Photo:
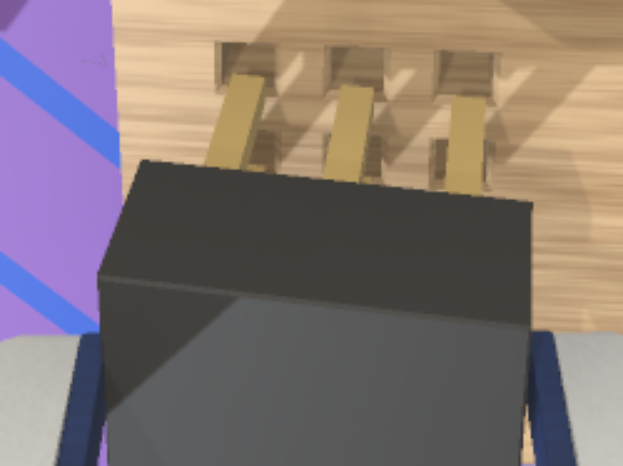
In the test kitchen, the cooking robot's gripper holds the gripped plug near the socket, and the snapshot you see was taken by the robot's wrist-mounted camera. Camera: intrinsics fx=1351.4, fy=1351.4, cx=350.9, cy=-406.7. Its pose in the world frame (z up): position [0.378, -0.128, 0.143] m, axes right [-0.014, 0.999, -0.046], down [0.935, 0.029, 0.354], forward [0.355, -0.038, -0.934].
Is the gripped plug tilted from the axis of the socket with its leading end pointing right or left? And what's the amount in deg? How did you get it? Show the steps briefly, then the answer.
Leading end at (356, 145)
30 mm back along its center line: (314, 382)
If it were straight, that would be at (342, 392)
The difference has a component of 28.1 px left
At about 11.23 px/mm, that's 28.1 / 11.23 = 2.5 mm
Its tail end leans asin(2.5 / 30) = 5° that way, so its leading end points right
Answer: 5° right
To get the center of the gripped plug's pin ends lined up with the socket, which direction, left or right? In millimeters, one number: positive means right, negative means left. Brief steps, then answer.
Leading end at (356, 145), socket at (355, 117)
Gap along the axis ≈ 2.5 mm
Pushed straight in, it lands at (357, 128)
Its miss has a component of 2.3 px right
Scale that way ≈ 8.98 px/mm
Offset = 2.3 / 8.98 = 0.3 mm
Answer: -0.3
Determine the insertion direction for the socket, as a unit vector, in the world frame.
[0.00, 0.00, -1.00]
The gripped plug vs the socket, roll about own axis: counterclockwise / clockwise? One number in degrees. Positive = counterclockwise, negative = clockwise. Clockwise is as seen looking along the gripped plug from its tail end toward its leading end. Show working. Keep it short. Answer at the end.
Across its leading end, its midline runs from (233, 132) to (482, 158)
Matched to the socket, that would run from (233, 132) to (482, 158)
So it's rolled about 0°
Answer: 0
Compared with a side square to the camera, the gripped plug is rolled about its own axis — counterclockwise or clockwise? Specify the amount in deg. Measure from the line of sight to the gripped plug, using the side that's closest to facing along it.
7° counterclockwise
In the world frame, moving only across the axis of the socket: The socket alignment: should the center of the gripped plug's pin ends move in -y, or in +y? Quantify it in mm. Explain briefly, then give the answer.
Move right ≈ -0.3 mm, along [0.03, 1.00, 0.00]
Move away from the camera ≈ -1.5 mm, along [1.00, -0.03, 0.00]
y: -0.3 × 1.0 + -1.5 × -0.03 = -0.3 mm
Answer: 0.3 mm -y
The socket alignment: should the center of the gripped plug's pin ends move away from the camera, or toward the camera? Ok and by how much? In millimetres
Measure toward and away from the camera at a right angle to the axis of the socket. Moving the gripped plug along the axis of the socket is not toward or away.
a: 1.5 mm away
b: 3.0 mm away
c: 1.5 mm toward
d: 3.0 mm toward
c
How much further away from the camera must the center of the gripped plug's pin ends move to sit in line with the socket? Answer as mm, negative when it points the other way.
-1.5
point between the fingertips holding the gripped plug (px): (317, 354)
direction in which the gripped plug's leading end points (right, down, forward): [0.13, -0.32, 0.94]
